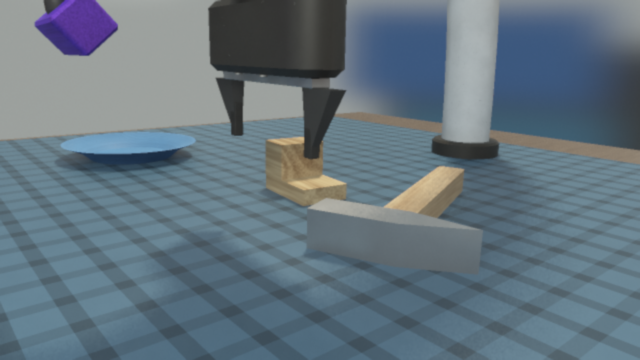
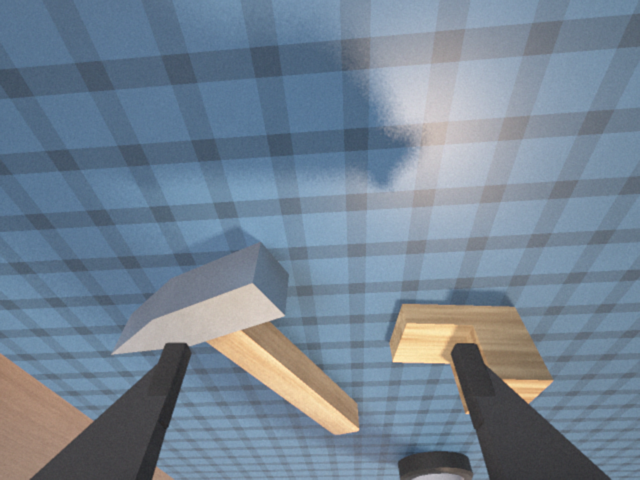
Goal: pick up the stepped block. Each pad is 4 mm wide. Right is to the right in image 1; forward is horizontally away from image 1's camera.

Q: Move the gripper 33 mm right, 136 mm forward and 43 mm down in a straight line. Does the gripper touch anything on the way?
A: Yes.
